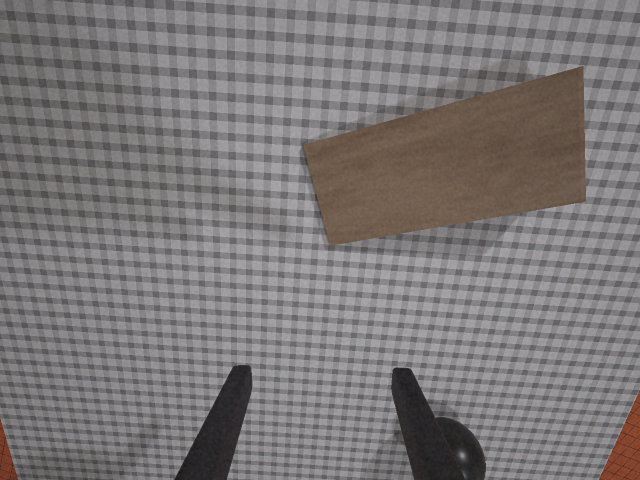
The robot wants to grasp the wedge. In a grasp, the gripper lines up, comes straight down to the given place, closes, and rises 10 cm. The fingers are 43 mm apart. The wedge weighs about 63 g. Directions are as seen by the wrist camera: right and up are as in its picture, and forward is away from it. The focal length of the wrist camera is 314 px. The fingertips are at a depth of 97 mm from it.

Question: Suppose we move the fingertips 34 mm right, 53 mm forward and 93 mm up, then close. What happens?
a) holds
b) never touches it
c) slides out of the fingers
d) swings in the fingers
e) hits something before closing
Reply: e

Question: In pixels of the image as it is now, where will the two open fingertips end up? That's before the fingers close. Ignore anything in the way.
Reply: (348, 132) and (438, 133)

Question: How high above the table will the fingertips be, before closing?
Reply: 10 mm

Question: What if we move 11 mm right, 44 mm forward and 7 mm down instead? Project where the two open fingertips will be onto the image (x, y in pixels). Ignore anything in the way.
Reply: (298, 349) and (394, 350)

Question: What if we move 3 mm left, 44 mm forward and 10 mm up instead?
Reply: (266, 312) and (362, 313)
